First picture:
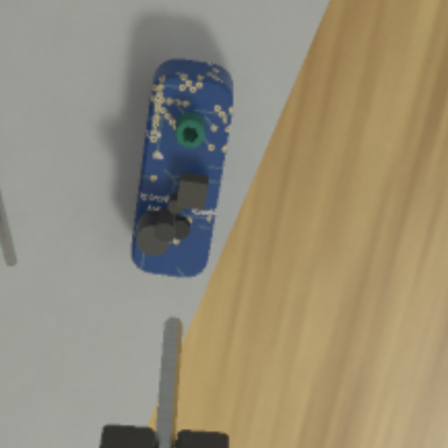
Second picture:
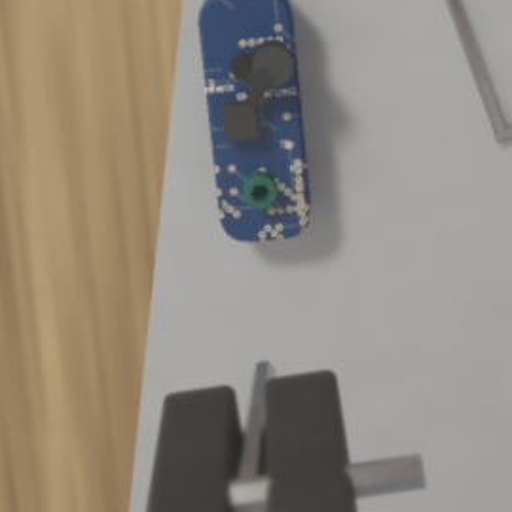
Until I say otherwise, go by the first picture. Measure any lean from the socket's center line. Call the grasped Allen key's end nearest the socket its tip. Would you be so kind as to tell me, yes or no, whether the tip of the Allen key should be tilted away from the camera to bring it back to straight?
Yes
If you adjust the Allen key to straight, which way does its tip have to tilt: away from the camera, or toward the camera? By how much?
Away from the camera, 12 degrees
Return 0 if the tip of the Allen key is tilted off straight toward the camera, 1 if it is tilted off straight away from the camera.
0
